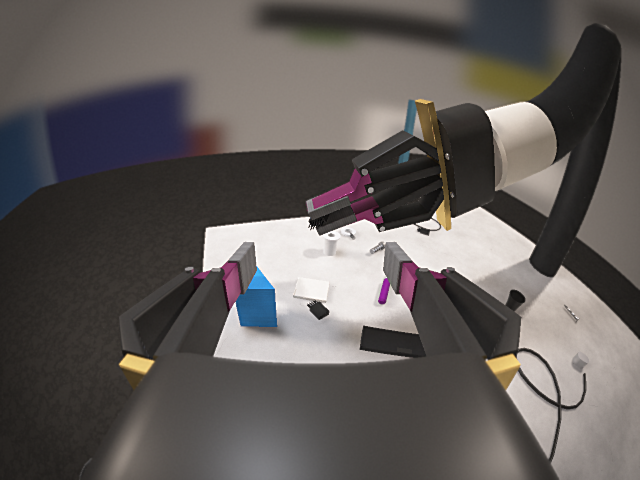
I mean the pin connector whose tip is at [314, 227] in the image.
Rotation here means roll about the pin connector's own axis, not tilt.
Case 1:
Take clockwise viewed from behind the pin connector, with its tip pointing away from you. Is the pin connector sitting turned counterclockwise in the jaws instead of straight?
No

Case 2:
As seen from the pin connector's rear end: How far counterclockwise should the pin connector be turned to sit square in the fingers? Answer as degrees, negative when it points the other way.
11

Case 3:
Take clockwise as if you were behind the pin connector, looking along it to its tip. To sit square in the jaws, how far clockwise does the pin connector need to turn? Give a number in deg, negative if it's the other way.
-11
